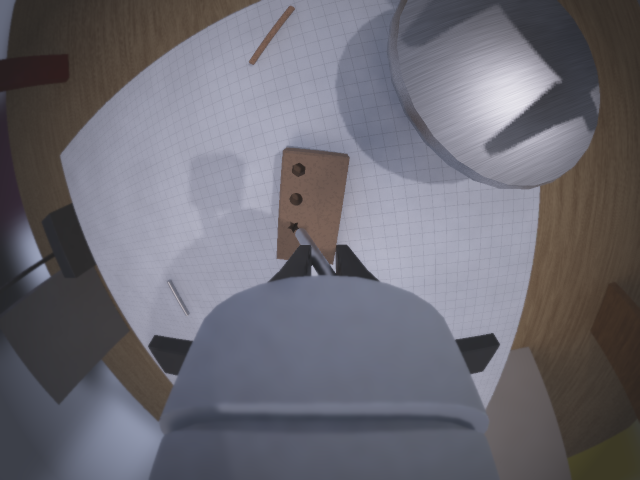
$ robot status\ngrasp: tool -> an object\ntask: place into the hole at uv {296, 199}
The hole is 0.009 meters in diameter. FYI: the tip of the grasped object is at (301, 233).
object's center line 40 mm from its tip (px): (323, 268)
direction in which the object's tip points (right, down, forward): [-0.32, -0.42, 0.85]
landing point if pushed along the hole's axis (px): (304, 213)
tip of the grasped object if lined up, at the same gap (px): (290, 216)

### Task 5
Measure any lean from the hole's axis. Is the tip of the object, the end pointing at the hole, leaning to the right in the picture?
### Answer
No

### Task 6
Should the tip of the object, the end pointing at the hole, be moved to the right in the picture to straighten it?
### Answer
Yes

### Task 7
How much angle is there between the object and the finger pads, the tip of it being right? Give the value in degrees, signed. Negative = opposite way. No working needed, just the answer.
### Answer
-19

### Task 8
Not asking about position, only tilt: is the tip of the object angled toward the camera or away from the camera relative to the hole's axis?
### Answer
away

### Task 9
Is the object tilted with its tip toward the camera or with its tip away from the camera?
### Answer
It's tilted 5° with its tip away from the camera.

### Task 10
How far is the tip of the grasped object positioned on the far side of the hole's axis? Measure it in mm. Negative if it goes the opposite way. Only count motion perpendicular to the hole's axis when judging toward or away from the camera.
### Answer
8.9
